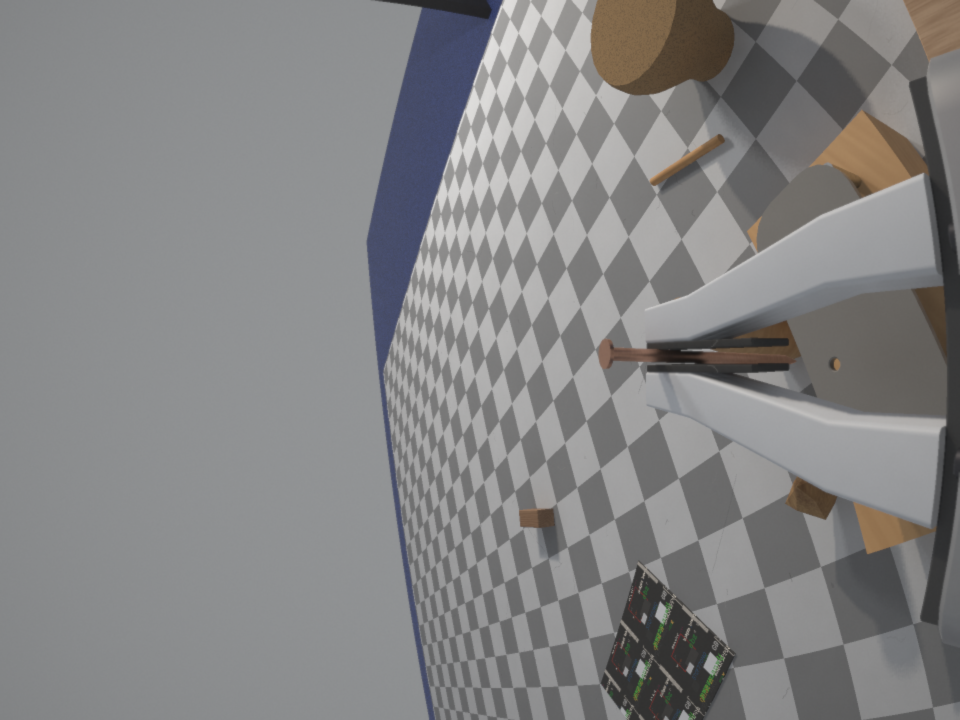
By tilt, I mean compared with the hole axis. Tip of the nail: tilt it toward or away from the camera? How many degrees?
Away, 10°

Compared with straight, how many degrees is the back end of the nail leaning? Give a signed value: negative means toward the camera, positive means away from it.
+10°

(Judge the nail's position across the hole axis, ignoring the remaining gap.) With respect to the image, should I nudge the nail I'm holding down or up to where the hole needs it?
down

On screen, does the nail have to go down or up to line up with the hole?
Down

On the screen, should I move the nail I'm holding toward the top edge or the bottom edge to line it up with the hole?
bottom

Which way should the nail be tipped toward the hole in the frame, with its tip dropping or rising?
rising

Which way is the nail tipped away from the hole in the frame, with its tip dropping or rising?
dropping

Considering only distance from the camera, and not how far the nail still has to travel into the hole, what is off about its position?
It is too far from the camera
